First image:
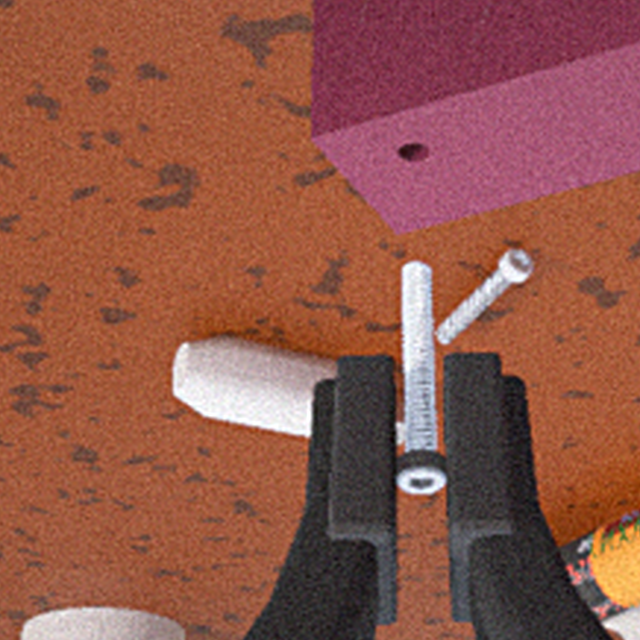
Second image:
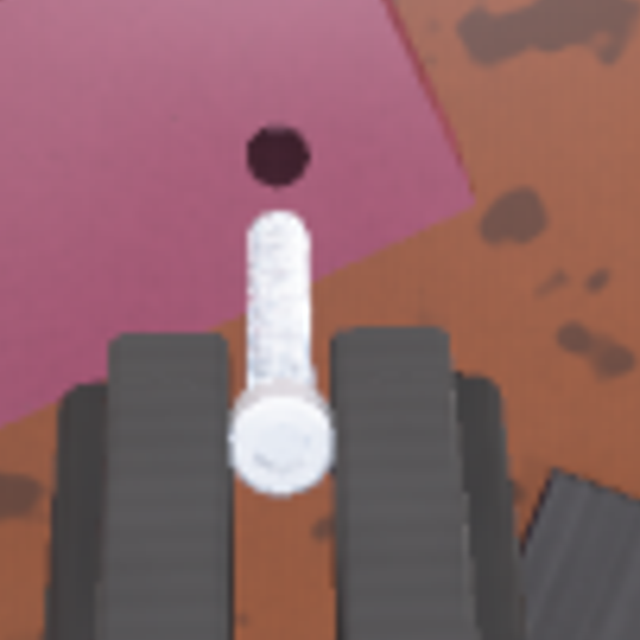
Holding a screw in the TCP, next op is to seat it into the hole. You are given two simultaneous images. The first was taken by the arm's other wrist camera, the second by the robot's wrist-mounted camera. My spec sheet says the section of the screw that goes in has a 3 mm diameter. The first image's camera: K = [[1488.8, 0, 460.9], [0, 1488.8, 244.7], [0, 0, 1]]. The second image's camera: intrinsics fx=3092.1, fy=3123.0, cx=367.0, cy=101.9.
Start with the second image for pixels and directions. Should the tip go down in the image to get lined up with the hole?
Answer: No
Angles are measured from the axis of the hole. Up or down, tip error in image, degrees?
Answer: Up 8°
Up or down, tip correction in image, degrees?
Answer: Down 8°
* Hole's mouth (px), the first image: (413, 152)
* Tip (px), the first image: (417, 269)
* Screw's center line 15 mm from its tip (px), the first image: (419, 388)
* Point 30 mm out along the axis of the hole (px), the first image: (419, 397)
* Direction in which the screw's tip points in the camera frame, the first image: [-0.04, -0.77, 0.64]
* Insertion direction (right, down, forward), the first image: [-0.04, -0.85, 0.52]
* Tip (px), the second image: (277, 237)
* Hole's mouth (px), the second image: (277, 155)
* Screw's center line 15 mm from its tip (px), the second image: (279, 353)
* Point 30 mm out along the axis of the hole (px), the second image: (279, 283)
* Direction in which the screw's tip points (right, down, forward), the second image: [-0.04, -0.32, 0.95]
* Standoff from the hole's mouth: 15.7 mm
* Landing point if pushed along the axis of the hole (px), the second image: (276, 174)
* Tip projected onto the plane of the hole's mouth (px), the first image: (414, 146)
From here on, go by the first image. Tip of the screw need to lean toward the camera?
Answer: Yes
